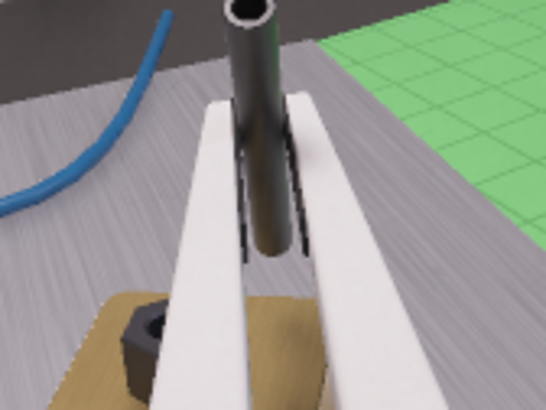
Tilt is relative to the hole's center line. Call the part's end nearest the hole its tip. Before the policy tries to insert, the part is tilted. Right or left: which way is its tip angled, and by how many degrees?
Right, 2 degrees
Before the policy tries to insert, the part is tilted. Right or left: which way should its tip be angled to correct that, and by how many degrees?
Left, 2 degrees
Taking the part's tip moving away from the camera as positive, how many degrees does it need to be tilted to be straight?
-32°
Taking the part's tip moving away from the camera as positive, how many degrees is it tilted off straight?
32°
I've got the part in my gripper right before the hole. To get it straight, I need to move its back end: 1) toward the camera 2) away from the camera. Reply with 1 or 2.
2
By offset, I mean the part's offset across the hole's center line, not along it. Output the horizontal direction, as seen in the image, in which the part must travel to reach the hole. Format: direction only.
left
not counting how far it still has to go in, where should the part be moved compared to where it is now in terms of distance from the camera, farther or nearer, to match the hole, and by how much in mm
nearer, 10.4 mm
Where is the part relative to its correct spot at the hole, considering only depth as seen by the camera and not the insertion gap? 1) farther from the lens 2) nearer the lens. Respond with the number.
1
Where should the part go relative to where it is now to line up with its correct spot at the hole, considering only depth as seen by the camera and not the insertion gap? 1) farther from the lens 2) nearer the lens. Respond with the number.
2
